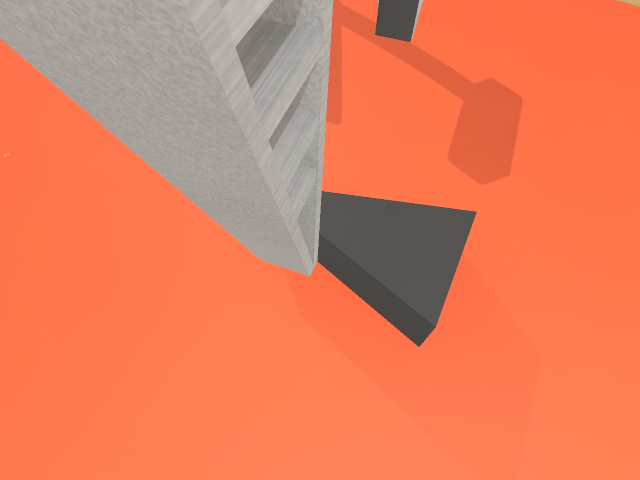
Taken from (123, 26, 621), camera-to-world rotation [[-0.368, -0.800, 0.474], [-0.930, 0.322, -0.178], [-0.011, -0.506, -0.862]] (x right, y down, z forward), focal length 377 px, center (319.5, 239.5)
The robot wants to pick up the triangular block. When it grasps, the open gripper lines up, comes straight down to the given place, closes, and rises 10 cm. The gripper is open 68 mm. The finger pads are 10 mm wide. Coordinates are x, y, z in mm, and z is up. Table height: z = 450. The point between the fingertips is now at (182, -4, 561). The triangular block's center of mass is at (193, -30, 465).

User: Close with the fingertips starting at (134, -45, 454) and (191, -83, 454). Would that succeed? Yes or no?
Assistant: No
